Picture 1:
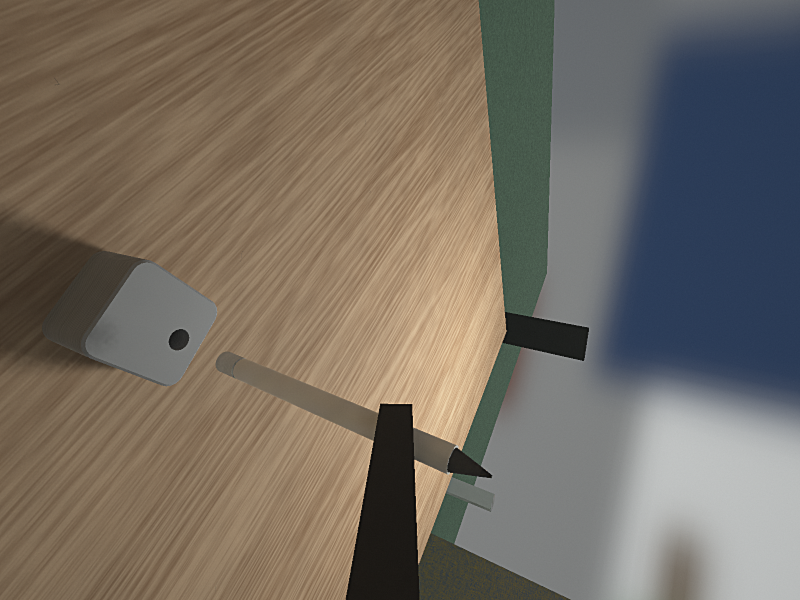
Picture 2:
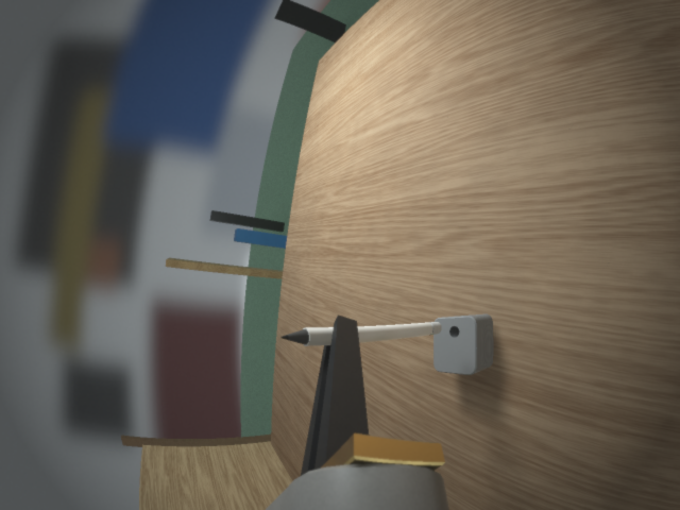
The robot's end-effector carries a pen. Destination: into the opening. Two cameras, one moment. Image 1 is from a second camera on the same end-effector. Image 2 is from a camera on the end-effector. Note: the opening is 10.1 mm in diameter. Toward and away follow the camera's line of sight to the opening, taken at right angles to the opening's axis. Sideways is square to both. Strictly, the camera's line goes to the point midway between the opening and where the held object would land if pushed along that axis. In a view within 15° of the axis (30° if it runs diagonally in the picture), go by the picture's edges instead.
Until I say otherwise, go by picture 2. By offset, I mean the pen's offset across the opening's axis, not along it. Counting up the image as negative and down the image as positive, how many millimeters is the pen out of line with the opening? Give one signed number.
-5.2 mm

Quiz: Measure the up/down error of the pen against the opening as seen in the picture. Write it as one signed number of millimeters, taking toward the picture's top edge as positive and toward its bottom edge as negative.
+5.2 mm

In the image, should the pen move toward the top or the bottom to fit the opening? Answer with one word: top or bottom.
bottom

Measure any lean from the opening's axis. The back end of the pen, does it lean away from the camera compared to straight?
No

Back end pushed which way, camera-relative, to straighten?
Away from the camera.

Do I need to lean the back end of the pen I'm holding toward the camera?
No.

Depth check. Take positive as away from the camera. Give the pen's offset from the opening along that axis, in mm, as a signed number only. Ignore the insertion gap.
-2.3

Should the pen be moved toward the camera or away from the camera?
away from the camera
